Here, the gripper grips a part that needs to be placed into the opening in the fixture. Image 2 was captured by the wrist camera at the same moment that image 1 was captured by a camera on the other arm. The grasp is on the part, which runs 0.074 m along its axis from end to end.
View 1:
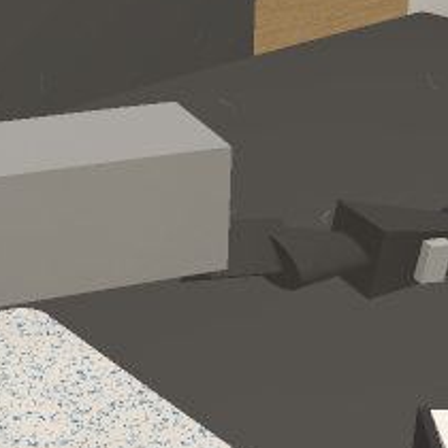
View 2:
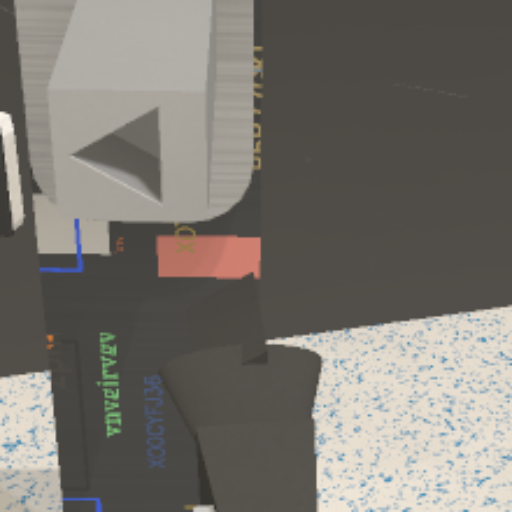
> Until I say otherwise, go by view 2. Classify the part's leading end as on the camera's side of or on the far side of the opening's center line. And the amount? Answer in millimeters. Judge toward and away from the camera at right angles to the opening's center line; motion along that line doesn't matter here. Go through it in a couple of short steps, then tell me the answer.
View 2: tip at [231, 303], opening at [130, 156]
View 1: tip at [192, 260], opening at [200, 182]
Let g be the gap along the axis, d the offset away from view 2's camera, and s the offset to the right in view 2
s ≈ 12.5 mm
In view 2 it looks 13.5 mm out along the axis: 0.4 g + 0.91 d - 0.09 s = 13.5
In view 1 it looks -2.4 mm out along the axis: 0.93 g - 0.11 d - 0.35 s = -2.4
Solving: g = 3.8 mm, d = 14.4 mm
Answer: 14.4 mm to the far side
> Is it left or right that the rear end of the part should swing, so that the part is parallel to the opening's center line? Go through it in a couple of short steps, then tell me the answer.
Tip at [231, 303]
30 mm back along its center line: [260, 489]
If it were straight, that would be at [227, 457]
The difference has a component of 37.0 px right
At about 10.45 px/mm, that's 37.0 / 10.45 = 3.5 mm
Its rear end leans asin(3.5 / 30) = 7° that way, so its tip points left
Answer: Left
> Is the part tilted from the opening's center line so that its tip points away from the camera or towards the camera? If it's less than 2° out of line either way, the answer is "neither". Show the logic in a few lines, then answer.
Tip at [231, 303]
30 mm back along its center line: [260, 489]
If it were straight, that would be at [227, 457]
The difference has a component of 32.0 px away from the camera
At about 8.5 px/mm, that's 32.0 / 8.5 = 3.8 mm
Its rear end leans asin(3.8 / 30) = 7° that way, so its tip points towards the camera
Answer: Towards
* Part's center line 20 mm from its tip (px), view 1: [317, 251]
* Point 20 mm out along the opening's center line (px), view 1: [351, 162]
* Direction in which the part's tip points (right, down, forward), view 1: [-0.87, 0.07, -0.49]
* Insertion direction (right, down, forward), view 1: [-0.92, 0.15, -0.35]
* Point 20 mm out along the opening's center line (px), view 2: [115, 239]
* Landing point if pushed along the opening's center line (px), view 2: [231, 287]
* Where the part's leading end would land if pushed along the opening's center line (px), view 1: [165, 265]
